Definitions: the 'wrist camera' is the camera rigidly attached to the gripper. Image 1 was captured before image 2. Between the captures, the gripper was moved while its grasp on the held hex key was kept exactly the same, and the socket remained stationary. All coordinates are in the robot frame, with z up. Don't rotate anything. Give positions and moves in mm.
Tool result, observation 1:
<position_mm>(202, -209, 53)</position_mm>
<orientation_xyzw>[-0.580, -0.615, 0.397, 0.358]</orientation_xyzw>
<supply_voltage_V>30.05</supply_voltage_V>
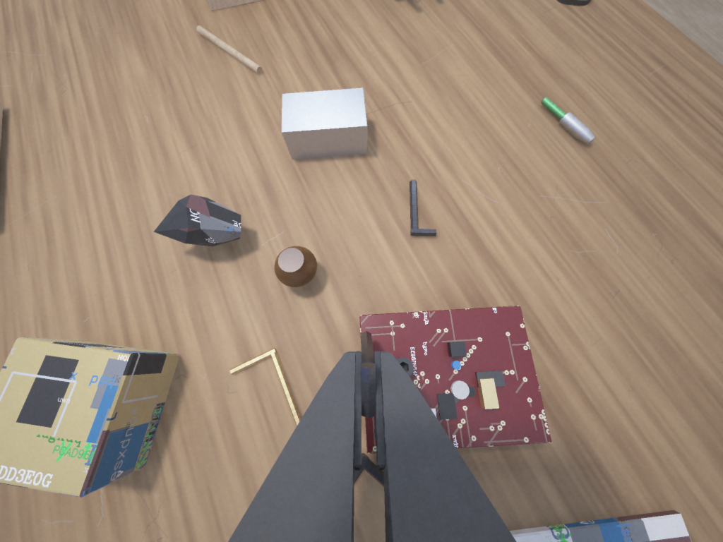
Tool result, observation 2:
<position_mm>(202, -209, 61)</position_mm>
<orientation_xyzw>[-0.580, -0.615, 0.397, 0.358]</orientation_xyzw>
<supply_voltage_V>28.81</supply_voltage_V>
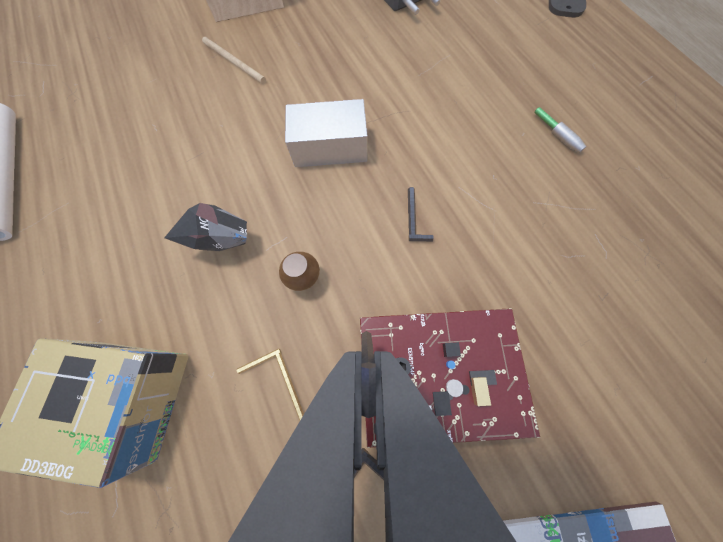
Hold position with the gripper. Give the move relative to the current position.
(0, 0, 0)

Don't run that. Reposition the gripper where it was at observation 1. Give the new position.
(202, -209, 53)
